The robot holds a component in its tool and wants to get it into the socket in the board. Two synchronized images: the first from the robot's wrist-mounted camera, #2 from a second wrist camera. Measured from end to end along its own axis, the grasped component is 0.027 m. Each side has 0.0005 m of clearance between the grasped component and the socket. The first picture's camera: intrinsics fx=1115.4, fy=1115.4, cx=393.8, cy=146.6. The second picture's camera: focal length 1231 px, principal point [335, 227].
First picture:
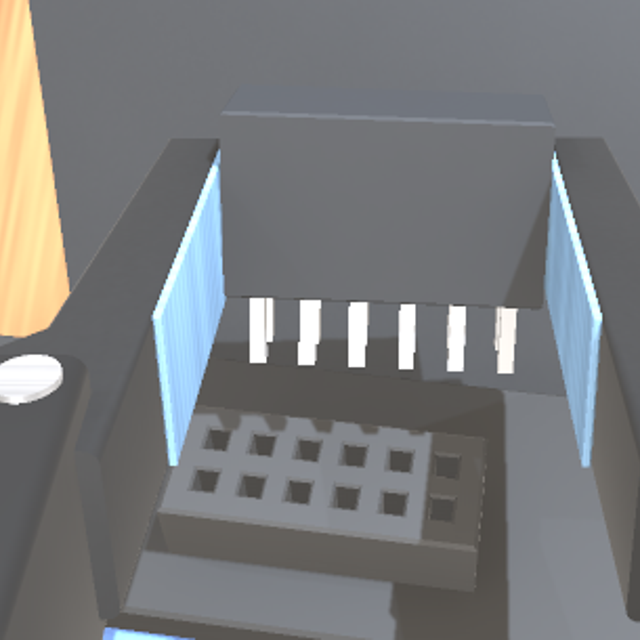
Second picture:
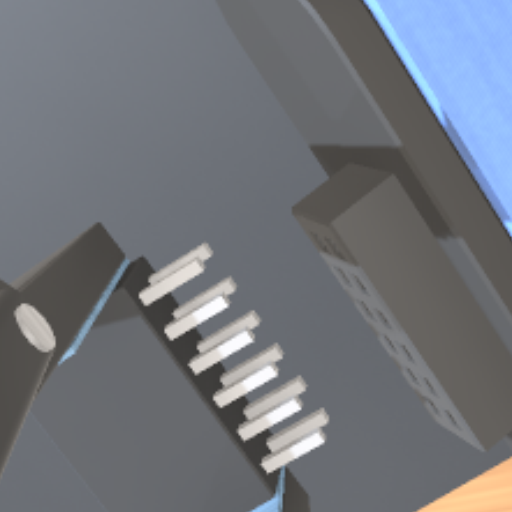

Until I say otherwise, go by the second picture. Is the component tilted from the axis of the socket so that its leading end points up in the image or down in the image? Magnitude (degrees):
8° down
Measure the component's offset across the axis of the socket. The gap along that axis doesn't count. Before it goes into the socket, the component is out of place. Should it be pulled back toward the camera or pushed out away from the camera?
Pulled back
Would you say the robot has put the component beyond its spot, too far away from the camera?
Yes
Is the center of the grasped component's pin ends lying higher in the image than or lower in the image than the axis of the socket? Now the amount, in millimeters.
7.8 mm higher
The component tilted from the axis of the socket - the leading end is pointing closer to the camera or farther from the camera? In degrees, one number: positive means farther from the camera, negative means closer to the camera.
-24
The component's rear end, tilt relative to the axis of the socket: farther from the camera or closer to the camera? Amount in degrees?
24° farther
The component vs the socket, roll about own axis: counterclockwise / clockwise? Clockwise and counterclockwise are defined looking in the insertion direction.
Counterclockwise
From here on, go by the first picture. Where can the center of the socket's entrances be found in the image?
[326, 472]
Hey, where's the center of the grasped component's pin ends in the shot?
[382, 353]
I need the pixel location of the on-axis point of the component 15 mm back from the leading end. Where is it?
[386, 219]
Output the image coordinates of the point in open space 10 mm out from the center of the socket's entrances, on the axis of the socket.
[320, 419]
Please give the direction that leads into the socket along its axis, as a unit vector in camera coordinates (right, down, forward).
[0.01, 0.73, 0.68]
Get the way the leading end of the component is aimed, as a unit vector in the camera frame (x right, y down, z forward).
[-0.03, 0.96, 0.29]
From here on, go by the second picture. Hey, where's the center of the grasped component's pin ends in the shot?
[265, 342]
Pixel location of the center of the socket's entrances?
[385, 331]
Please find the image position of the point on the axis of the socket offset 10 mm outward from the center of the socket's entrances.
[318, 385]
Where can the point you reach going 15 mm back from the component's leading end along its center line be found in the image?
[164, 401]
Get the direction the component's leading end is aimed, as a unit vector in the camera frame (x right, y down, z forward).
[0.83, -0.50, -0.23]
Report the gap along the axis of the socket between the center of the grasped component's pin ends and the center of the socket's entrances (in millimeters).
11.2
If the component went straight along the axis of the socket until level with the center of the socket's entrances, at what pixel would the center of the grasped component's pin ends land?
[337, 284]
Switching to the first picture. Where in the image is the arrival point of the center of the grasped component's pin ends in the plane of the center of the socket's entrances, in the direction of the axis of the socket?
[384, 413]
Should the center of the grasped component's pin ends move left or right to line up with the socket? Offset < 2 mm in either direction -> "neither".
Left
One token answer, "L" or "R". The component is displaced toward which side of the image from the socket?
R
